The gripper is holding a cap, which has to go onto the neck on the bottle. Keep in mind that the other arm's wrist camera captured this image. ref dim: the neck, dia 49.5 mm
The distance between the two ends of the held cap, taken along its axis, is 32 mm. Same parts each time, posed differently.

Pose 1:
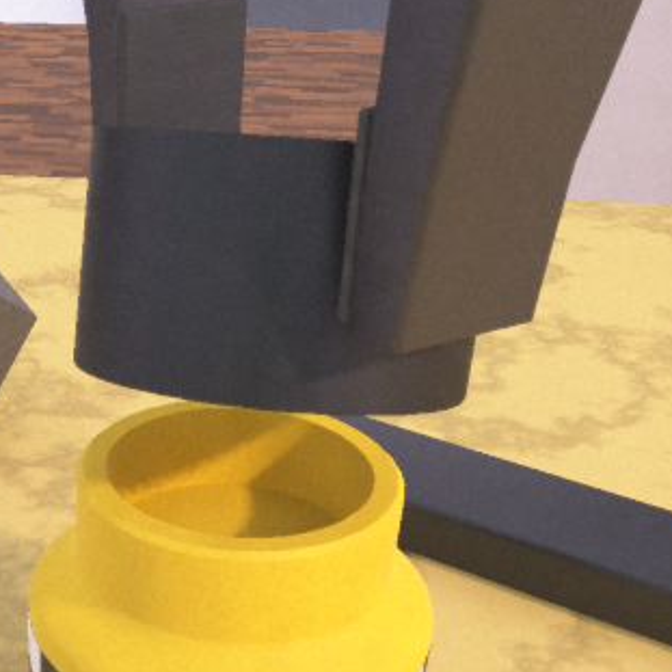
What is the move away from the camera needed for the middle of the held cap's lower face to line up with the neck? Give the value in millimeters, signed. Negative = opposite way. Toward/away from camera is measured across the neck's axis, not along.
5.8

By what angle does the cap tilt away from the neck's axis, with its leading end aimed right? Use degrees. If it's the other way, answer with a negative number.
-2

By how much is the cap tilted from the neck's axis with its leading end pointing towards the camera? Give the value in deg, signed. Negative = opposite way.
16
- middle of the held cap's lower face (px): (264,377)

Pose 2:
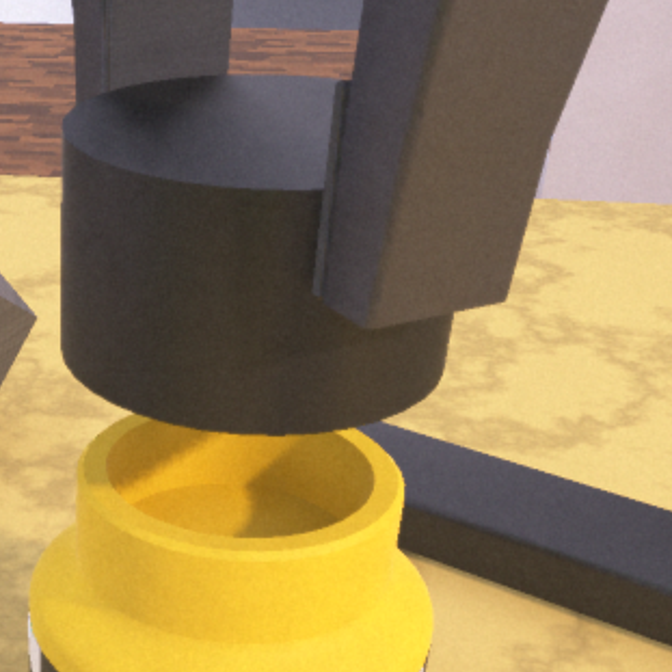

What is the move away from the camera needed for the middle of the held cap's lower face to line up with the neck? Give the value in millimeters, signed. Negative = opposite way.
0.0

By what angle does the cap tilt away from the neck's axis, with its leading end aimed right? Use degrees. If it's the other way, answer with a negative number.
0

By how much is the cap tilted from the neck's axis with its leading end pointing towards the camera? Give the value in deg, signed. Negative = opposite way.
0
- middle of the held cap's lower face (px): (248,349)

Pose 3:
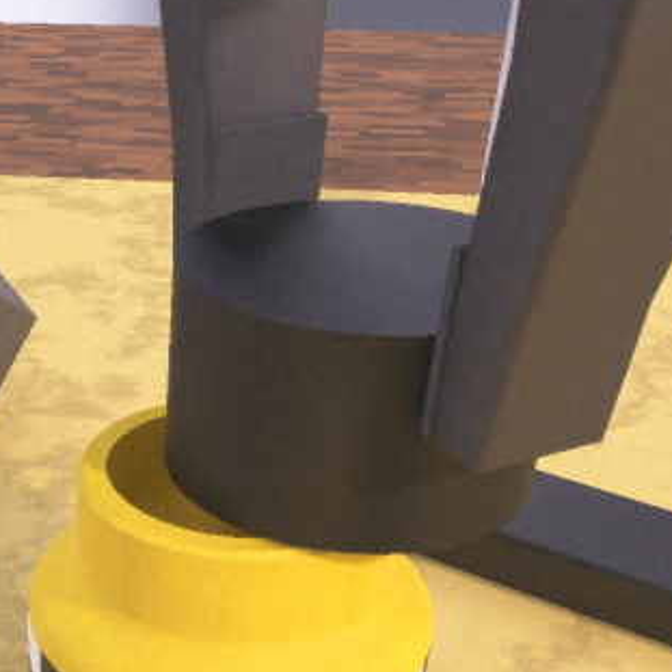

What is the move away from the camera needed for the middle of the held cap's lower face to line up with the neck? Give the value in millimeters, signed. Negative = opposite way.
-3.9

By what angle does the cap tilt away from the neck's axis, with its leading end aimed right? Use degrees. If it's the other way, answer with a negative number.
0

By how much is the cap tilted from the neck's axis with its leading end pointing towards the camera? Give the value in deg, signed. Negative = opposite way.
1
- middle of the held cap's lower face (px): (343,461)

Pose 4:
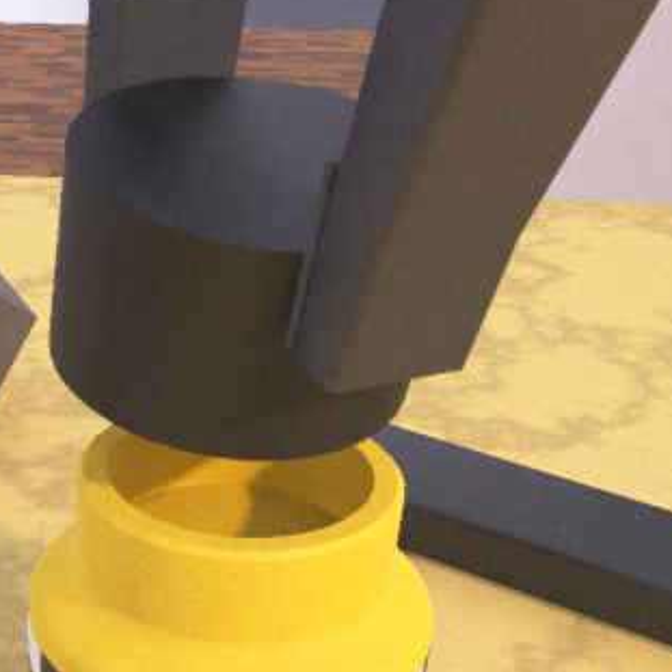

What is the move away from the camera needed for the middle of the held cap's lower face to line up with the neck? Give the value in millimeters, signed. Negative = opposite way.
-8.5

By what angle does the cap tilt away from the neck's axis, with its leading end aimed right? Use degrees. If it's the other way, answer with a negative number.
-6

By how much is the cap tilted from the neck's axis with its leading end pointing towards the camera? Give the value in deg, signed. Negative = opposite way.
-7
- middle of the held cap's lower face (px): (226,354)

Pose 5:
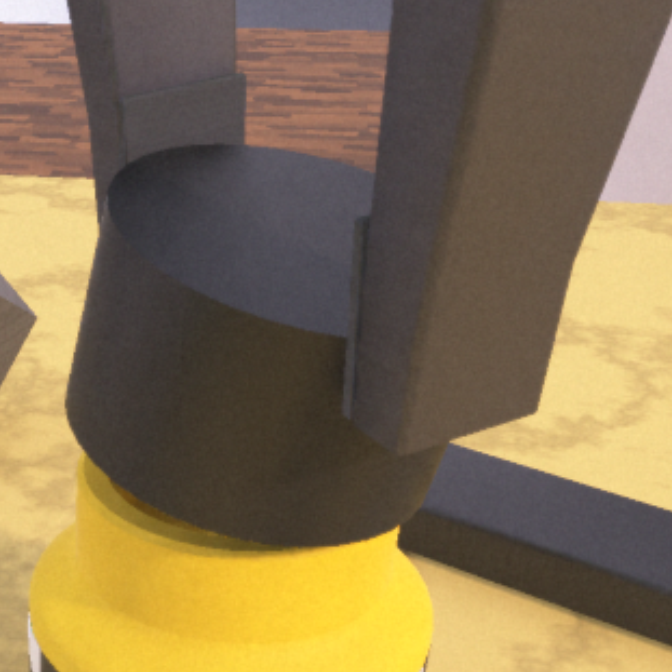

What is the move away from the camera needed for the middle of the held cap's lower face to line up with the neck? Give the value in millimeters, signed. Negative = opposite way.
3.3

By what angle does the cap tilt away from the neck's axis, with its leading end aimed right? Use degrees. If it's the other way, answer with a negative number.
-11

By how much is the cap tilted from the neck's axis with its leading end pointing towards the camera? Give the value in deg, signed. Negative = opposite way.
-5
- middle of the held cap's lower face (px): (246,430)

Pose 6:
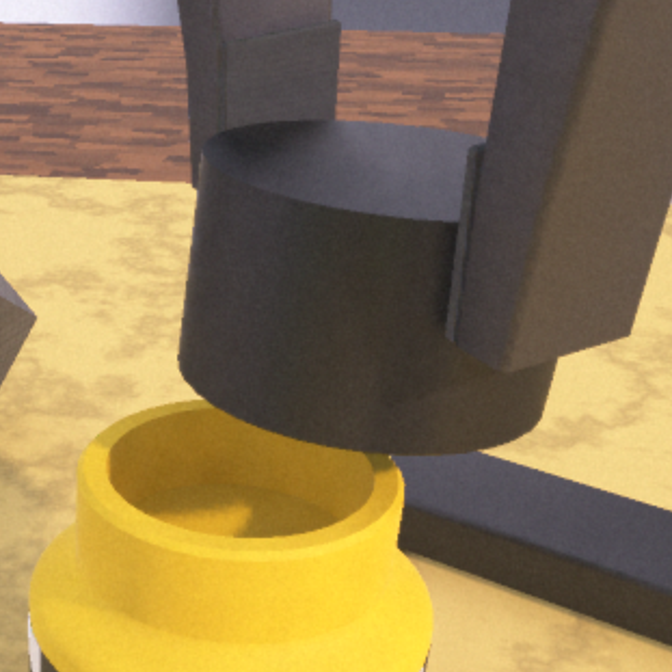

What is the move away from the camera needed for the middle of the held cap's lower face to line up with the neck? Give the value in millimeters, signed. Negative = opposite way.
-10.3

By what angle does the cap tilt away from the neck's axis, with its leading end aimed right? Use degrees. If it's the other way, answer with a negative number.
-3

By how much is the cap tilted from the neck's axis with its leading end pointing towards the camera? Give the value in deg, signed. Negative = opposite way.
3
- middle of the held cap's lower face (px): (356,377)

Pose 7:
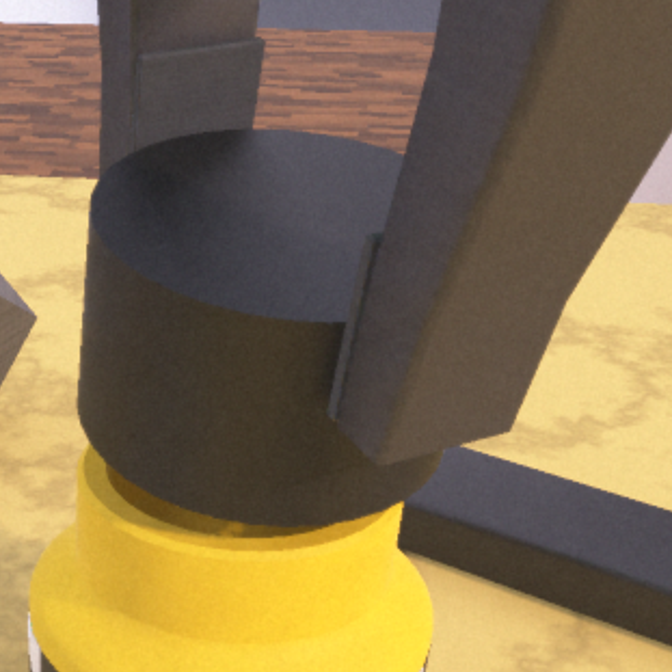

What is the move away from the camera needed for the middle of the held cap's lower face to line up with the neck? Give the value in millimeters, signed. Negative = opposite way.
-1.2

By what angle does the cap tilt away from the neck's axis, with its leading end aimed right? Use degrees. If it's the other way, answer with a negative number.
-4

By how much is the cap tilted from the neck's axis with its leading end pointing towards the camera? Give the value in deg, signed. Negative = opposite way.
-8
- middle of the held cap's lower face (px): (258,411)

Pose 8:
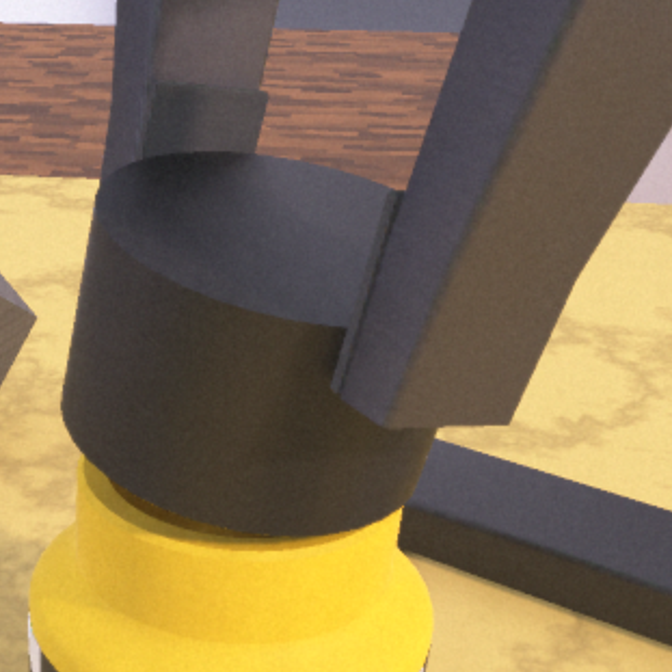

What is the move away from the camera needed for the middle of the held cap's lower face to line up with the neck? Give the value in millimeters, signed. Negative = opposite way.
-0.6

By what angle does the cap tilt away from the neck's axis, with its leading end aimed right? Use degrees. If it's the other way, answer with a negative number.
-9

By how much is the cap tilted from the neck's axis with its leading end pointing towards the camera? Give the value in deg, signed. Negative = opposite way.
-3
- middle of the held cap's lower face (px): (239,428)
